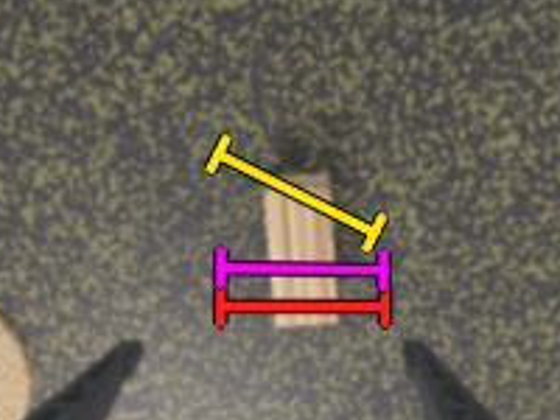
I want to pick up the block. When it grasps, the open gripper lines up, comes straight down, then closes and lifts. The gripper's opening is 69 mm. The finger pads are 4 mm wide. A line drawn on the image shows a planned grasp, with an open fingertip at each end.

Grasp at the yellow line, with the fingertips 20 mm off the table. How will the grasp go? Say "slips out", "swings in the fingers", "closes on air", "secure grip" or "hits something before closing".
slips out
